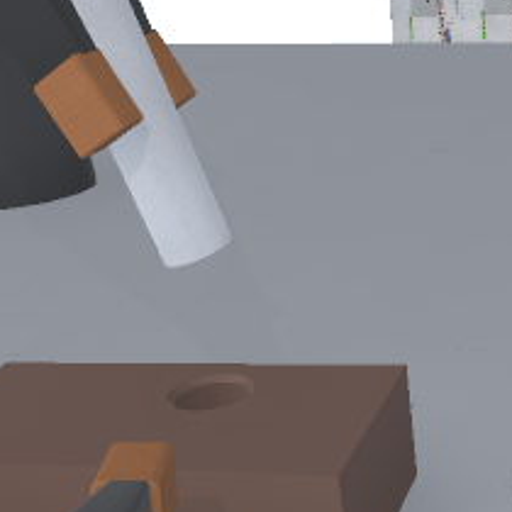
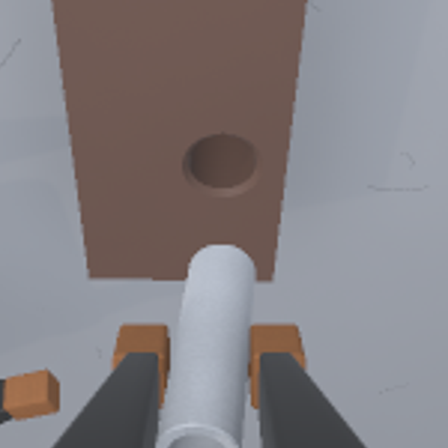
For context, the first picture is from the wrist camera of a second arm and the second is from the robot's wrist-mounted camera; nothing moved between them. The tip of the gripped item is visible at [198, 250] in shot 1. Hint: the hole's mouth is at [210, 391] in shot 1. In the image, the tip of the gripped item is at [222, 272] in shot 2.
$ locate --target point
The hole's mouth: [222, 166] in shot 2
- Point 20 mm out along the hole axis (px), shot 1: [193, 304]
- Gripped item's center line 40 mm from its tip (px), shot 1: [109, 54]
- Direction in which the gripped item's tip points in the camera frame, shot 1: [0.35, 0.81, 0.46]
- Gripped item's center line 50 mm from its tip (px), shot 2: [201, 430]
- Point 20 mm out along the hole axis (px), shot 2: [223, 224]
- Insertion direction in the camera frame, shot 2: [0.00, -0.79, 0.61]
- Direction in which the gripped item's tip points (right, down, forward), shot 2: [0.09, -0.63, 0.77]
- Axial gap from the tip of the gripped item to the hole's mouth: 32 mm
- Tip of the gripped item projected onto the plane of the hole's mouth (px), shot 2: [221, 177]
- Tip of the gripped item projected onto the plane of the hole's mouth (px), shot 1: [224, 392]
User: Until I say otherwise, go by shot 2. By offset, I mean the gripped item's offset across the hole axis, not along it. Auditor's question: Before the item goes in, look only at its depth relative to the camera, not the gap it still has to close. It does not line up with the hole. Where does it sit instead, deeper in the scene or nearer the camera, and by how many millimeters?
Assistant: Deeper in the scene, 3 mm
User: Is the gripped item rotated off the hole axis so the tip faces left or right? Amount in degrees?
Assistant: Right, 5°
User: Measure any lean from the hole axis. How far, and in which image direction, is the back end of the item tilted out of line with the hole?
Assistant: 5° to the left
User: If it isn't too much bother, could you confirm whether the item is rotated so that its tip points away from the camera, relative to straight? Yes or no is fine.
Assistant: Yes
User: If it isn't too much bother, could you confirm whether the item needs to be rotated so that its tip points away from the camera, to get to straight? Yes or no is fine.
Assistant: No
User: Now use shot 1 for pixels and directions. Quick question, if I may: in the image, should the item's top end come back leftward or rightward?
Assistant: It should come back 14° rightward.
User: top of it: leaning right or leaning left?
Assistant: left
